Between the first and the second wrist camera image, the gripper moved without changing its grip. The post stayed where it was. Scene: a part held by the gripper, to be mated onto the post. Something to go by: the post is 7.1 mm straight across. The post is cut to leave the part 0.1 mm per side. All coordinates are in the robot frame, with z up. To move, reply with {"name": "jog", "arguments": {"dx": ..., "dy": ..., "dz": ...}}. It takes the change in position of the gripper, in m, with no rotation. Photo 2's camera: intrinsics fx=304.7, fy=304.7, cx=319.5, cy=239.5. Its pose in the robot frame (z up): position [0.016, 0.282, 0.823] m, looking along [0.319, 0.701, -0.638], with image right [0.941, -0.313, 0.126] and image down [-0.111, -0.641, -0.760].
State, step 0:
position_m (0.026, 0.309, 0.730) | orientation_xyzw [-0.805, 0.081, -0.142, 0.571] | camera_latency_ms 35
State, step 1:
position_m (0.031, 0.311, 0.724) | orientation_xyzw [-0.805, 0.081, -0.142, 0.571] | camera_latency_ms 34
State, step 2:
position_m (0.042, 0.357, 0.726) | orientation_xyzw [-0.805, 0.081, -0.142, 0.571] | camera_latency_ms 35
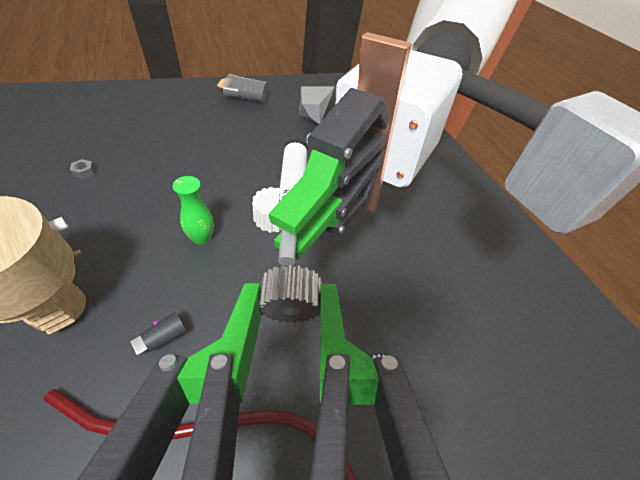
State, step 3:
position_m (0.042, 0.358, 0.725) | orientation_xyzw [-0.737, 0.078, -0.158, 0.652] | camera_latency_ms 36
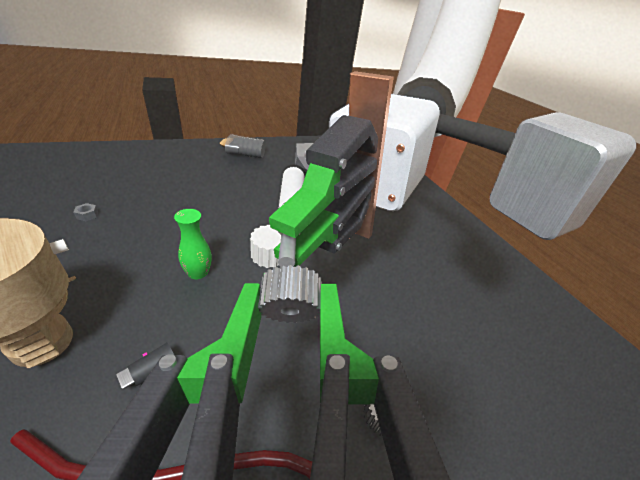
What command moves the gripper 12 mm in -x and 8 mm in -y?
{"name": "jog", "arguments": {"dx": -0.012, "dy": -0.008, "dz": 0.000}}

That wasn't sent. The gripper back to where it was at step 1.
{"name": "jog", "arguments": {"dx": -0.011, "dy": -0.047, "dz": -0.001}}
